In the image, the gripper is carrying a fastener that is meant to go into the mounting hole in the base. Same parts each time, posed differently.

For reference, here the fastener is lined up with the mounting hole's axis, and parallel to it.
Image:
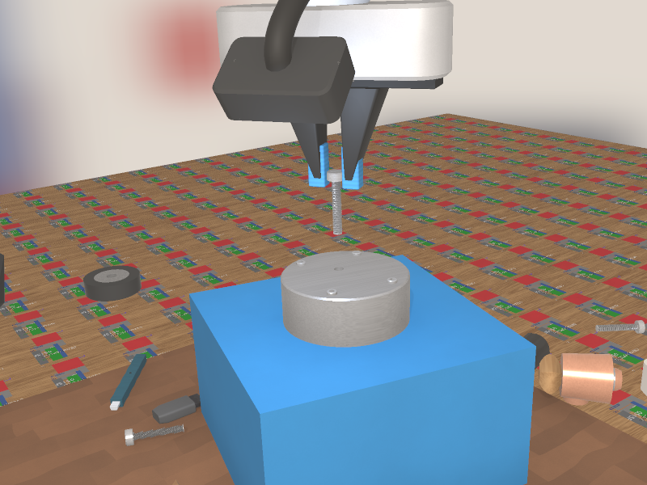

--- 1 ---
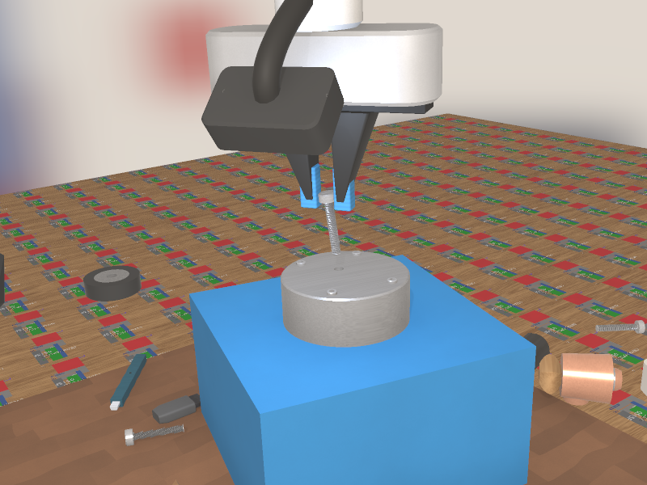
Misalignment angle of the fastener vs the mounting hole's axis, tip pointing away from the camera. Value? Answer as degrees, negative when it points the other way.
0

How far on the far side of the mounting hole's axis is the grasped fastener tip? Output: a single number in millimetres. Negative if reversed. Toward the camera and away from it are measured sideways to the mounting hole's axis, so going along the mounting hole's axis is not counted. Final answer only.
-3

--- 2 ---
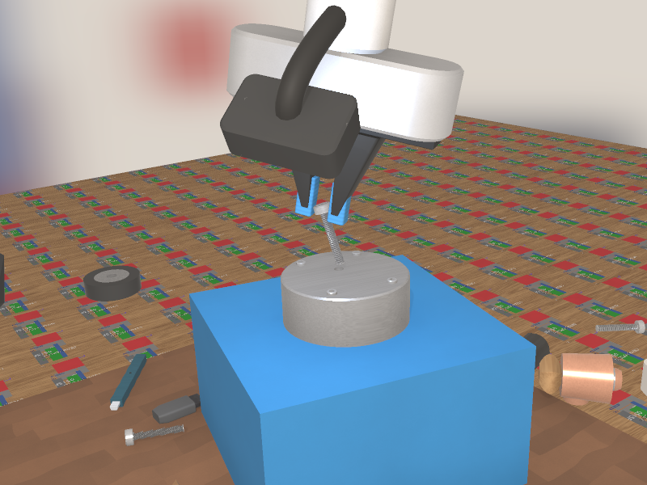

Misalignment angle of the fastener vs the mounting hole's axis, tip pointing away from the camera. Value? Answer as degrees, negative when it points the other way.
-7

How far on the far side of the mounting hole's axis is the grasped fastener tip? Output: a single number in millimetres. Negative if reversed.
0
